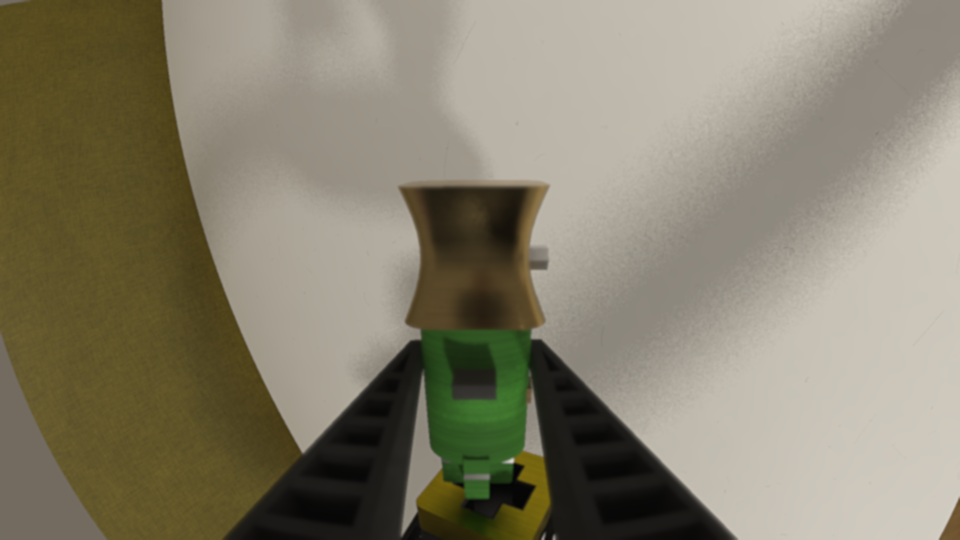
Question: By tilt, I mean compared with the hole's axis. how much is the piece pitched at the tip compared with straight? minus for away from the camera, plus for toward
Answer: +5°

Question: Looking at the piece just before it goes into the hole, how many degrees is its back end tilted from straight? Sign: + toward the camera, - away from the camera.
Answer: -5°

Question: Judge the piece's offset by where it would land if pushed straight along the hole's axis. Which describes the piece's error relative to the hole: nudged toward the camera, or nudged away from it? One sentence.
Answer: It's nudged toward the camera.

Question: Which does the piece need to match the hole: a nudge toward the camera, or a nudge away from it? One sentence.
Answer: It needs a nudge away from the camera.

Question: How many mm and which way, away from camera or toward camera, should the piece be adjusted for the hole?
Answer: 3.0 mm away from the camera.

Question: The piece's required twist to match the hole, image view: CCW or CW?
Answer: CW

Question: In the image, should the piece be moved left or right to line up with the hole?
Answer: Right
